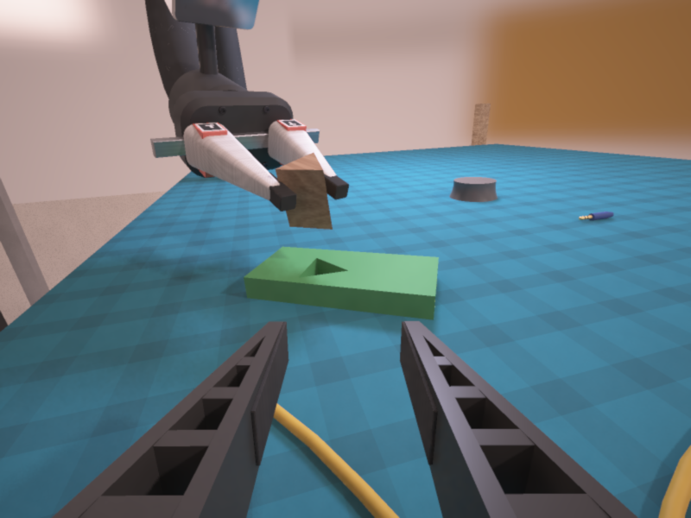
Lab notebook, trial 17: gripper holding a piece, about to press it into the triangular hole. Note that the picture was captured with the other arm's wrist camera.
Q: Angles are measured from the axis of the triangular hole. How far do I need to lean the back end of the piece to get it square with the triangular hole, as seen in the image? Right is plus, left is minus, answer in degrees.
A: 5°
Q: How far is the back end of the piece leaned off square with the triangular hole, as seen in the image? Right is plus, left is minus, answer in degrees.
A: -5°
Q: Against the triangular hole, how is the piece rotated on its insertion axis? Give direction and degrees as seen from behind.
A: Clockwise 30°
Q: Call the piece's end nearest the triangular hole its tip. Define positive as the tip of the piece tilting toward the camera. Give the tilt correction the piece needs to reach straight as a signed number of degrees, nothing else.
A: 15
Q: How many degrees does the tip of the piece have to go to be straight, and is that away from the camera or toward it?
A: 15°, toward the camera
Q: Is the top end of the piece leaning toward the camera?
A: Yes
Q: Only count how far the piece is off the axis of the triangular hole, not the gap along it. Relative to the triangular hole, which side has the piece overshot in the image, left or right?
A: Left
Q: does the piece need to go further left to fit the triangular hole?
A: no
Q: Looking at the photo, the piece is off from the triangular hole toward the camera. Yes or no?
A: No
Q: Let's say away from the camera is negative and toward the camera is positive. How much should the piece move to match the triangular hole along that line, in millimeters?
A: +17 mm
